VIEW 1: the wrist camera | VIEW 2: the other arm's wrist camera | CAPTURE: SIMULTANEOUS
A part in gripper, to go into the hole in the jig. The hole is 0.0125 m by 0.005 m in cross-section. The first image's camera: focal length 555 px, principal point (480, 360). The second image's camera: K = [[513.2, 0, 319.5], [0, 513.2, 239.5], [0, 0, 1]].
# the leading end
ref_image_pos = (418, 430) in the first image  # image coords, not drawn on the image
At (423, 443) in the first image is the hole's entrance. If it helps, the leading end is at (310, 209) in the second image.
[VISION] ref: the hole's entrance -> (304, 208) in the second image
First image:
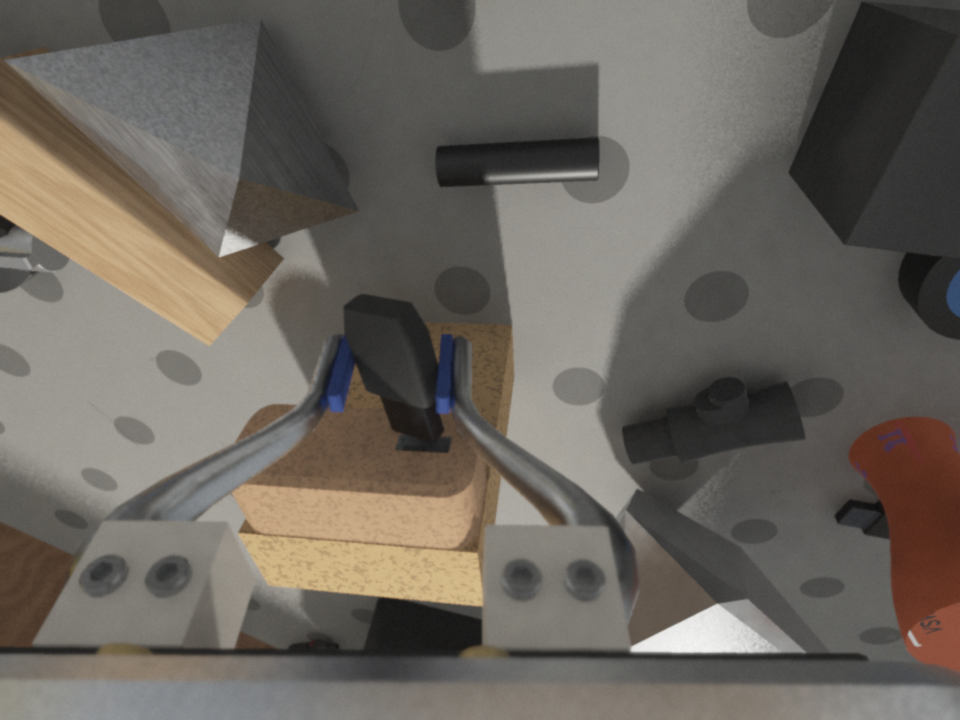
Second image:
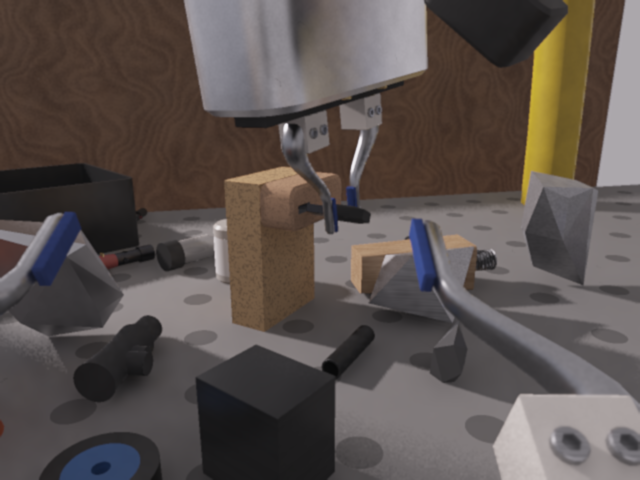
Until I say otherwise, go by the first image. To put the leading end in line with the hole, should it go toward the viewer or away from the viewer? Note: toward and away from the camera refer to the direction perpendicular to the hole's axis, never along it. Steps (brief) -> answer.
The first image: leading end at (418, 430), hole at (423, 443)
The second image: leading end at (310, 209), hole at (304, 208)
Let g be the gap along the axis, d the offset away from the first image's camera, and s the offset to the right in the first image
s ≈ -0.6 mm
In the first image it looks 3.0 mm out along the axis: 0.69 g + 0.73 d = 3.0
In the second image it looks 0.1 mm across the axis (down is positive): 0.81 d + 0.58 s = 0.1
Solving: g = 3.8 mm, d = 0.6 mm
So: toward

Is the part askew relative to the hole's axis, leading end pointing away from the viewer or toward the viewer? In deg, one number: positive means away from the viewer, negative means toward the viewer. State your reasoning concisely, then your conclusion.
Leading end at (418, 430)
30 mm back along its center line: (381, 319)
If it were straight, that would be at (396, 321)
The difference has a component of 5.6 px away from the viewer
At about 2.91 px/mm, that's 5.6 / 2.91 = 1.9 mm
Its back end leans asin(1.9 / 30) = 4° that way, so its leading end points toward the viewer
So: -4

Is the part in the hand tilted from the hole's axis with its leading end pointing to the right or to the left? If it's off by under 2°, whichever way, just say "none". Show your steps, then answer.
Leading end at (418, 430)
30 mm back along its center line: (381, 319)
If it were straight, that would be at (396, 321)
The difference has a component of 14.1 px to the left
At about 5.27 px/mm, that's 14.1 / 5.27 = 2.7 mm
Its back end leans asin(2.7 / 30) = 5° that way, so its leading end points to the right
So: right

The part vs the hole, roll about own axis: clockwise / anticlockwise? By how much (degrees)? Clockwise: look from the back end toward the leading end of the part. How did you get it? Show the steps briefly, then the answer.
Across its leading end, its midline runs from (412, 437) to (423, 424)
Matched to the hole, that would run from (415, 438) to (420, 423)
So it's rolled about 23° clockwise
So: clockwise, 23°

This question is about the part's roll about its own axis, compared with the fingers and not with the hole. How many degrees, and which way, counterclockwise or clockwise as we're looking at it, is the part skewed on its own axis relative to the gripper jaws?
31 degrees clockwise
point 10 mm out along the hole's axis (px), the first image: (417, 412)
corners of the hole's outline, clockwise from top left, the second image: (298, 205), (309, 201), (309, 210), (298, 214)
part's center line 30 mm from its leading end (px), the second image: (361, 215)
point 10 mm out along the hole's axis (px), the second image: (319, 210)
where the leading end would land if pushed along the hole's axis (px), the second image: (304, 208)
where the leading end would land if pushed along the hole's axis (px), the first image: (420, 442)

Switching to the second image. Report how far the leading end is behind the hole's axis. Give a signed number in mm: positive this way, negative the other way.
0.9

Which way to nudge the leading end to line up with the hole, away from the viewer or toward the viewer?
toward
